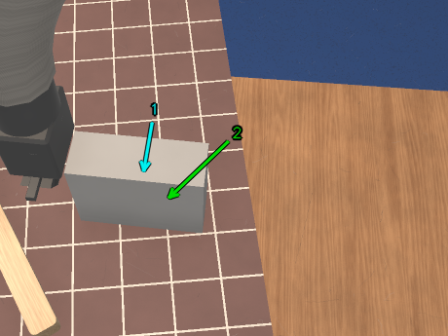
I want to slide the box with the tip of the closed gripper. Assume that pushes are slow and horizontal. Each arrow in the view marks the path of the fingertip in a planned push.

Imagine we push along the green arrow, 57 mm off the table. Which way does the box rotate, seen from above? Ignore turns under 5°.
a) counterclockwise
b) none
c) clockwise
c
